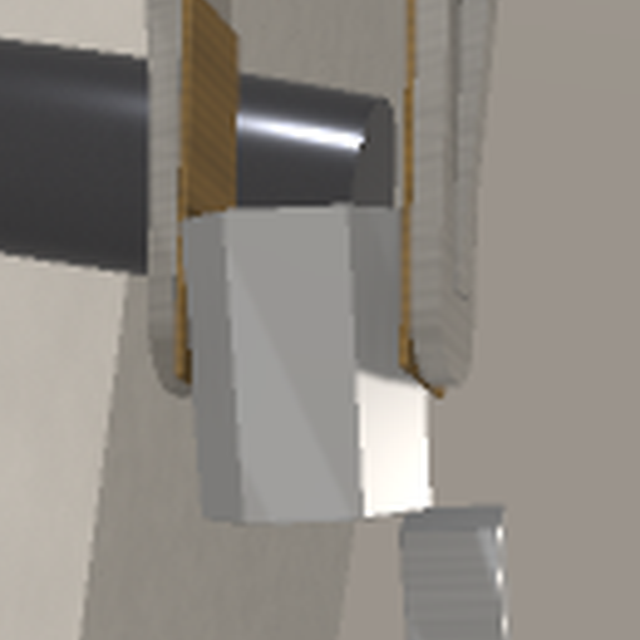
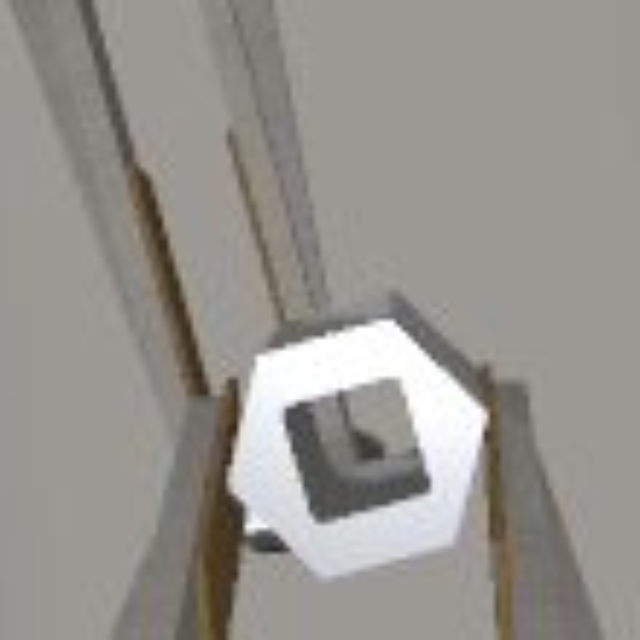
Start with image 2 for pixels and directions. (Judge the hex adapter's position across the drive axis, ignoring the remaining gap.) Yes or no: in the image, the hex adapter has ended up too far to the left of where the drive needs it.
No

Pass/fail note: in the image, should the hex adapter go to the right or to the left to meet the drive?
To the left

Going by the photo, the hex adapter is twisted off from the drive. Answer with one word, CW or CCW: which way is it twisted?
CCW

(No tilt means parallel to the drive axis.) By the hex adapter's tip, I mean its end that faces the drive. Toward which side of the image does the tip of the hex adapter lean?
Left

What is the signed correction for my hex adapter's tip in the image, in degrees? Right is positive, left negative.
2°

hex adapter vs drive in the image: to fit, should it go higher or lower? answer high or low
low

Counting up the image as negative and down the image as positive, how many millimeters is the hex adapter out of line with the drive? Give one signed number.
-7 mm

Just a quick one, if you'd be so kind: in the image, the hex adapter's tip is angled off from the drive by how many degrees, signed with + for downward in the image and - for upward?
-10°

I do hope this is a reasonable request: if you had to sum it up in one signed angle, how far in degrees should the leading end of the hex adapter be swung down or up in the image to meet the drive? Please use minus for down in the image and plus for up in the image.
-10°

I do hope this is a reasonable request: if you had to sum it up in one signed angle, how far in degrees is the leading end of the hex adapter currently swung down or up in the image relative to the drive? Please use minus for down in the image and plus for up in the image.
+10°
